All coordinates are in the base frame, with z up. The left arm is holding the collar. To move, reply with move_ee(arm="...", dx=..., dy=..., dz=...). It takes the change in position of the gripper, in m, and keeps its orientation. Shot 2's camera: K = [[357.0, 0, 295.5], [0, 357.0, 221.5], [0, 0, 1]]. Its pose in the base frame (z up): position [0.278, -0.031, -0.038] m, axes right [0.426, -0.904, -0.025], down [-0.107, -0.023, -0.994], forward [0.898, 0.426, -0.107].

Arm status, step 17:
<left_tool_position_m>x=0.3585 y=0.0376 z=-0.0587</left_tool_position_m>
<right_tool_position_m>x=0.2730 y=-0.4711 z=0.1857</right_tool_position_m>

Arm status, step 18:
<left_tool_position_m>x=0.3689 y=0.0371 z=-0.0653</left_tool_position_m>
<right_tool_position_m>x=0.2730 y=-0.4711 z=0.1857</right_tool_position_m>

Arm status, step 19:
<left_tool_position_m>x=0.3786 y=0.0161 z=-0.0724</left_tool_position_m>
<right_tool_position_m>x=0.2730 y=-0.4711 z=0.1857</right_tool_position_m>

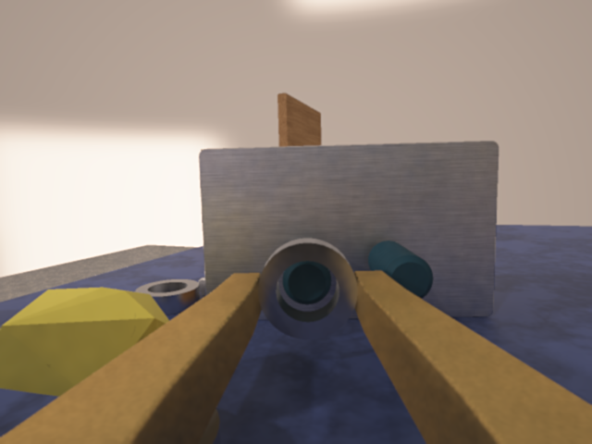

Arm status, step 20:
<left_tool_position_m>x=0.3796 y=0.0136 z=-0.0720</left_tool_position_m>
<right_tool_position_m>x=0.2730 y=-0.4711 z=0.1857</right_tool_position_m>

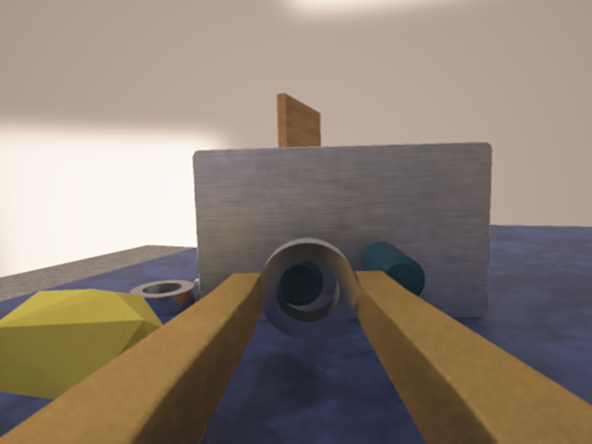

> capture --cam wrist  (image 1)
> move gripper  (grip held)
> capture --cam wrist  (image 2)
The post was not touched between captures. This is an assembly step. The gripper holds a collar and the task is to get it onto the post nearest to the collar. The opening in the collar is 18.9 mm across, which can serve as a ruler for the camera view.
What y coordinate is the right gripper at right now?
-0.4711
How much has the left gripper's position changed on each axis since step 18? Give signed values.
x=0.0107 y=-0.0235 z=-0.0067
